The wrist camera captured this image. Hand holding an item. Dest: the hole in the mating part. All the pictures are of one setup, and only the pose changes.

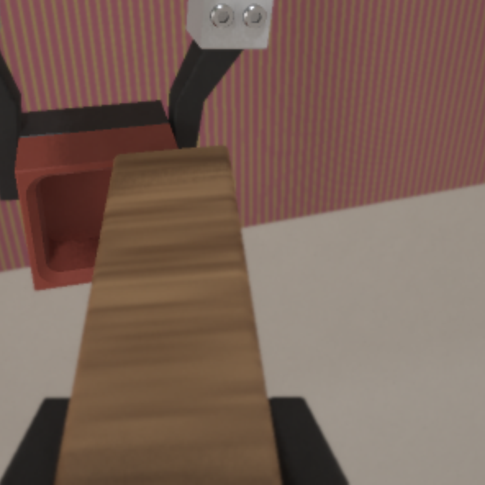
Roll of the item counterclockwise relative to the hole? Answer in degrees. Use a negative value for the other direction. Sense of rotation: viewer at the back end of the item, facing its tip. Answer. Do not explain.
6
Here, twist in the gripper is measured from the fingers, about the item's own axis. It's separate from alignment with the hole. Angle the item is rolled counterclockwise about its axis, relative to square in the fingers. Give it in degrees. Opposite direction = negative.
6
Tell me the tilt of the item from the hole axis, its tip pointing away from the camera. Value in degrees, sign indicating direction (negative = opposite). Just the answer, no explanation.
1

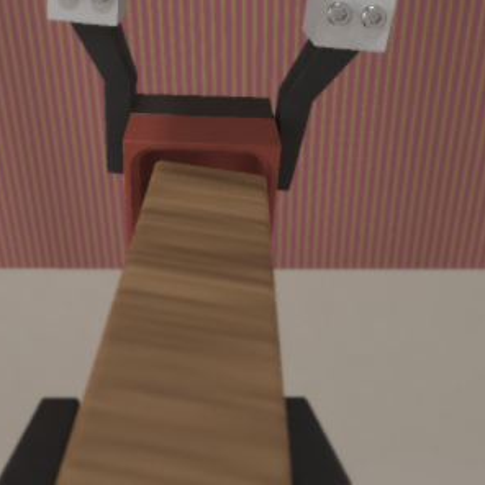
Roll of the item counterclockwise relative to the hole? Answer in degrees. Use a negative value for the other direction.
-5
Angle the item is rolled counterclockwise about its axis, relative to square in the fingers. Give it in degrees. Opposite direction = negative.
-6
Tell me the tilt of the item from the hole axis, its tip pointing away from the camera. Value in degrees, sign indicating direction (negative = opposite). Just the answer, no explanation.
3

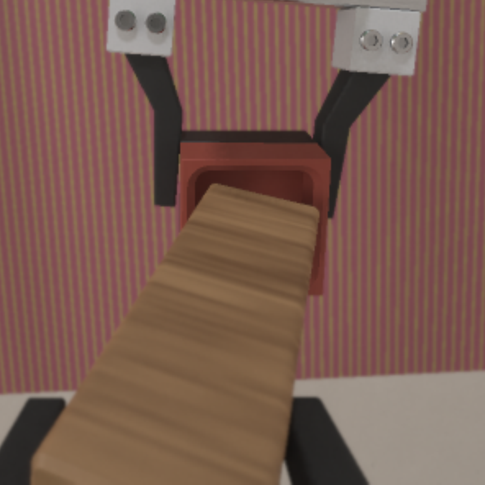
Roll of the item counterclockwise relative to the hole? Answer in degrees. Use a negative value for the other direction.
-6
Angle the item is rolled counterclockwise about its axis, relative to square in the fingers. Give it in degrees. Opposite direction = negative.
-6

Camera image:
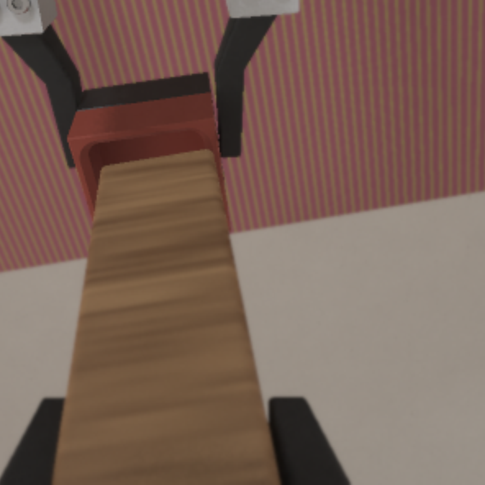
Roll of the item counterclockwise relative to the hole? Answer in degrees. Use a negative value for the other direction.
0
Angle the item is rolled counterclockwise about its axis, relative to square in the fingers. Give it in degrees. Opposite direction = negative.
9
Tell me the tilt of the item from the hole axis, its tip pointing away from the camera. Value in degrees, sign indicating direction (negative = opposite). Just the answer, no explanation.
3

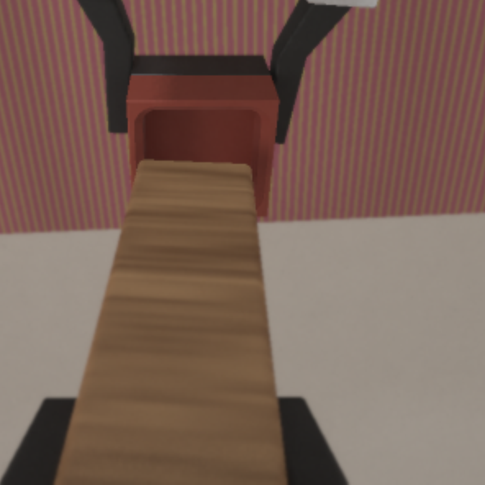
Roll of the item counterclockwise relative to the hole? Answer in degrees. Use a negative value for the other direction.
0
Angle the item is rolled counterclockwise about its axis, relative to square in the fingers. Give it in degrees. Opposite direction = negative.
0
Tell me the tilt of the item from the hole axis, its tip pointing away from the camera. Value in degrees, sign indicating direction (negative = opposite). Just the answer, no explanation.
6
